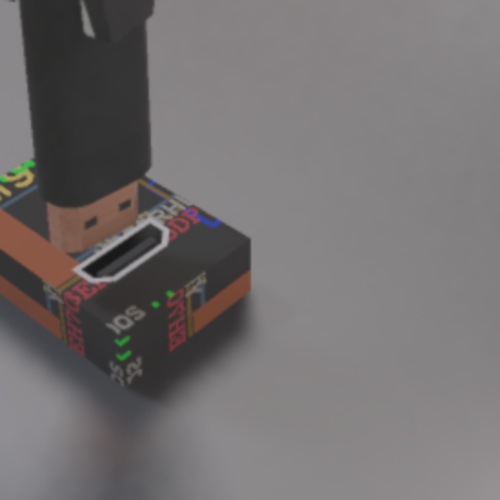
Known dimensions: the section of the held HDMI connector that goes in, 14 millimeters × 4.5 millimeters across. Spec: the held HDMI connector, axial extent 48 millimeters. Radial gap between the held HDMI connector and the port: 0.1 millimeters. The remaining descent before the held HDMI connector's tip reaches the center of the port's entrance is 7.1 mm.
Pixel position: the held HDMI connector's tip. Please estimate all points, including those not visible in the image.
(99, 232)
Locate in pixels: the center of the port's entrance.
(126, 252)
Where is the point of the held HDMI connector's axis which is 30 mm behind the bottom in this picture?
(86, 44)
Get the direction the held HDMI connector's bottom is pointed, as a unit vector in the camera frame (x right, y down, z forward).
[0.02, 0.86, 0.50]
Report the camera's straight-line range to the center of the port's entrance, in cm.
17.6 cm
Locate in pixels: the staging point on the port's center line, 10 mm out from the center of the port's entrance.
(122, 200)
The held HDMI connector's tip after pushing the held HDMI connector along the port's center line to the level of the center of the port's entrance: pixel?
(103, 269)
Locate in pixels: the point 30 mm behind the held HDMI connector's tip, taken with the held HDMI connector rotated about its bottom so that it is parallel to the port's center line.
(81, 53)
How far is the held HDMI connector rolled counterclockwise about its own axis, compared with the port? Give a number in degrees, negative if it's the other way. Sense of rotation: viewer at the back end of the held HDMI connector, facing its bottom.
-2
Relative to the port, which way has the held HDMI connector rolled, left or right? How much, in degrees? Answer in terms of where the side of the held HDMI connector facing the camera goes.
Left, 2°
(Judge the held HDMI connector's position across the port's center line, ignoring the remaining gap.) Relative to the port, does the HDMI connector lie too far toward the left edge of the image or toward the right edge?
It lies too far toward the left edge.
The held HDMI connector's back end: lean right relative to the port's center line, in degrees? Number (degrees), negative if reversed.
1
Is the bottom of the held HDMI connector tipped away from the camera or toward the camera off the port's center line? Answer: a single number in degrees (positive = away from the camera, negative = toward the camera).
-5
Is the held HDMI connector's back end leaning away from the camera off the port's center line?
Yes
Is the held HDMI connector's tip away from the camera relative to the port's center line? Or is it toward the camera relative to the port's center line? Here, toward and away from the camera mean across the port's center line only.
Toward
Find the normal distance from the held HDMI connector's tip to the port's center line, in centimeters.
0.48 cm
